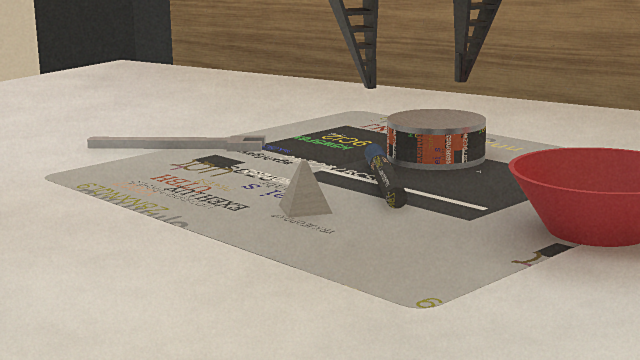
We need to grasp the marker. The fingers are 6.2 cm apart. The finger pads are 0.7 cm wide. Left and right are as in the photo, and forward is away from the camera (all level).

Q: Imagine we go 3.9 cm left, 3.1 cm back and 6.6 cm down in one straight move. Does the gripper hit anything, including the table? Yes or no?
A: No
